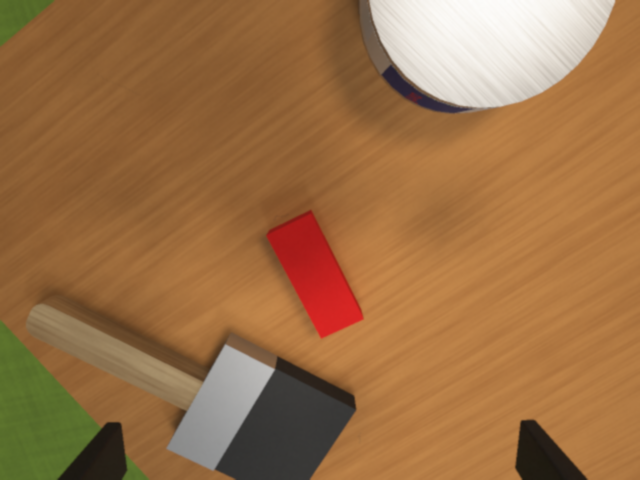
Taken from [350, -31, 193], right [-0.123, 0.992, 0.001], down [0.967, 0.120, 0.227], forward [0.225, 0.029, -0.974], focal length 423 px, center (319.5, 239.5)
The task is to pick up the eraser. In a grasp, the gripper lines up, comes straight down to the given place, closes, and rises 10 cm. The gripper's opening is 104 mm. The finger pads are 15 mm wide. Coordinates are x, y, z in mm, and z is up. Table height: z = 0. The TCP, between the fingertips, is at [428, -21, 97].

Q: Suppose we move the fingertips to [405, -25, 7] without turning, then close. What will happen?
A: It's held firmly, and lifts cleanly.
